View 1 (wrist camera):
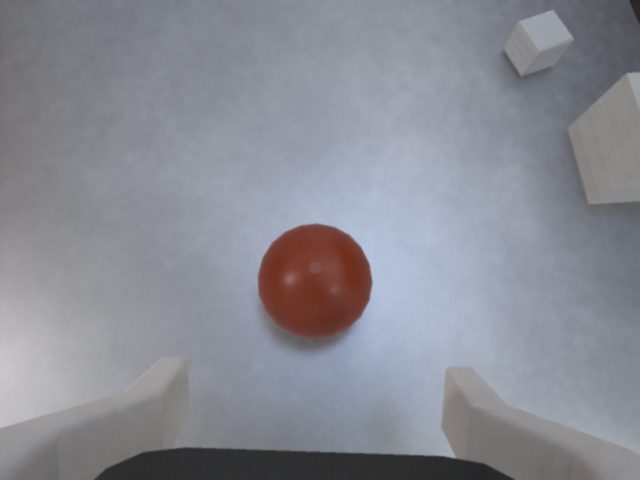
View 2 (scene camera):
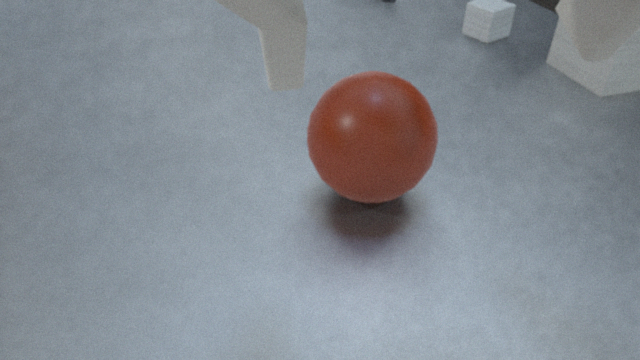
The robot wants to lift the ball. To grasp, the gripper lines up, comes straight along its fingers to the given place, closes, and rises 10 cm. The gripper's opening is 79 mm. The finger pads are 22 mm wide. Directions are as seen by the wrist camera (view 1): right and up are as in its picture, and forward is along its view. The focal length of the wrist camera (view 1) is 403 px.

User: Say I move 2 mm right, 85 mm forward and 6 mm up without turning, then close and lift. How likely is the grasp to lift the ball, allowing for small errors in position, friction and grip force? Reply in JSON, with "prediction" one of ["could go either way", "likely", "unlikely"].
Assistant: {"prediction": "could go either way"}

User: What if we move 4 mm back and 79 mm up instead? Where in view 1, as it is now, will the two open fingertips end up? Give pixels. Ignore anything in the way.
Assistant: (184, 131) and (447, 139)

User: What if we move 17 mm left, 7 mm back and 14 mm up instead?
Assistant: (124, 351) and (393, 360)

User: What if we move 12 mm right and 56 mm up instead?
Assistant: (228, 210) and (482, 218)
